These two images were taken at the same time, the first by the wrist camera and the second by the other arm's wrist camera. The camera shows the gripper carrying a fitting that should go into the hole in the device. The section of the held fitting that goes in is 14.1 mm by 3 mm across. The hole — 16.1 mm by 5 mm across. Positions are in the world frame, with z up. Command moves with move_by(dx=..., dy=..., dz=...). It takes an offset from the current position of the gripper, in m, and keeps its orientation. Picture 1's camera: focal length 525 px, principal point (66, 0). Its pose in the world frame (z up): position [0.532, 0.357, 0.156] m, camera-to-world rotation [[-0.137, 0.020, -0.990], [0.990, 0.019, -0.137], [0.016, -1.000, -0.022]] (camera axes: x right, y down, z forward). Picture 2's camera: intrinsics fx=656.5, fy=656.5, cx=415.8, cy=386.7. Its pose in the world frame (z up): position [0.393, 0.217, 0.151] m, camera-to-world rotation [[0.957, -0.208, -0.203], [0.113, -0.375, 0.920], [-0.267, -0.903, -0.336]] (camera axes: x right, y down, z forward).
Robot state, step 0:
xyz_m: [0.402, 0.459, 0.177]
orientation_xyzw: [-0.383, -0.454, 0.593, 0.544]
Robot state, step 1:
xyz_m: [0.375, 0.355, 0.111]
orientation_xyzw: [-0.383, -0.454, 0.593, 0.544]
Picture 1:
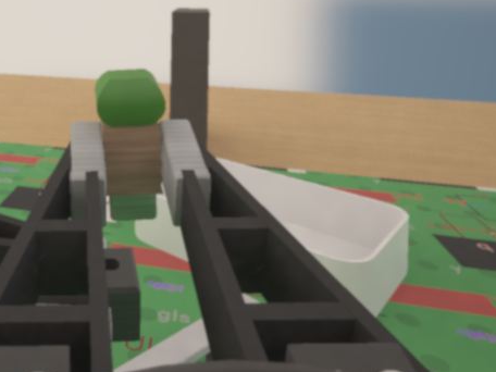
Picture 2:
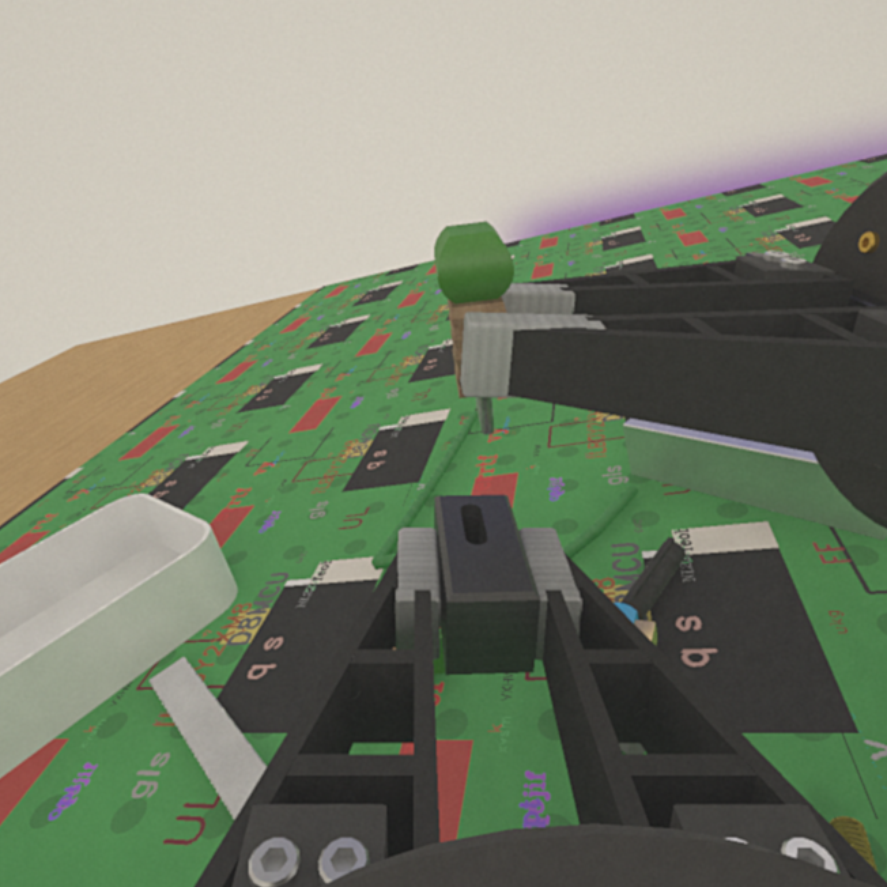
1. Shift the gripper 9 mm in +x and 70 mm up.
move_by(dx=0.009, dy=0.000, dz=0.070)
